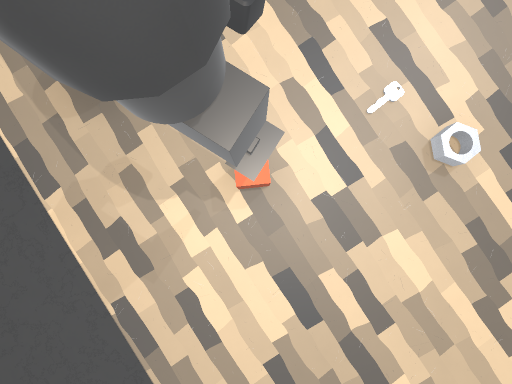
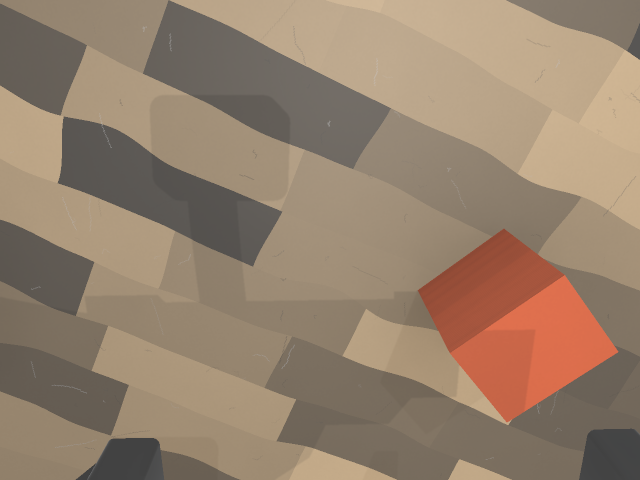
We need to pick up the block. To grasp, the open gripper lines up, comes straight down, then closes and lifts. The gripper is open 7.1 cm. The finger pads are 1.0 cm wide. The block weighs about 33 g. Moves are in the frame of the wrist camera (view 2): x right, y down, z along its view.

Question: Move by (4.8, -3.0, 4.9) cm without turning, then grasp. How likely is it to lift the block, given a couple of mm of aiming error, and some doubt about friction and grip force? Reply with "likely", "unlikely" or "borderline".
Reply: unlikely
